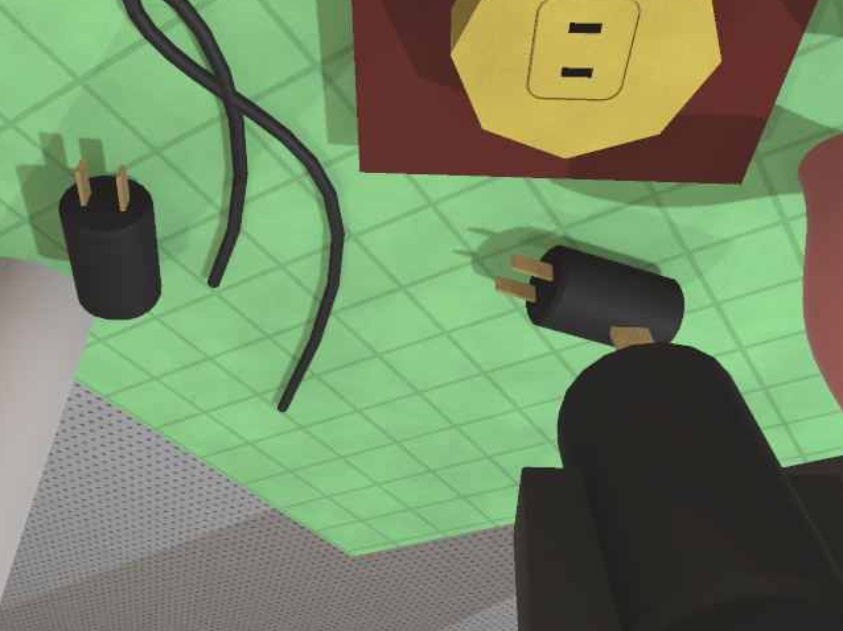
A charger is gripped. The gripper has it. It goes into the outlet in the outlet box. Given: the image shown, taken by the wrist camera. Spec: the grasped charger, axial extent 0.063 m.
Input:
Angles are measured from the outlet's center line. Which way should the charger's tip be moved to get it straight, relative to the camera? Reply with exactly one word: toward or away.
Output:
toward
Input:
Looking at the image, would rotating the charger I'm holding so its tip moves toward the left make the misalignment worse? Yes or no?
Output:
Yes
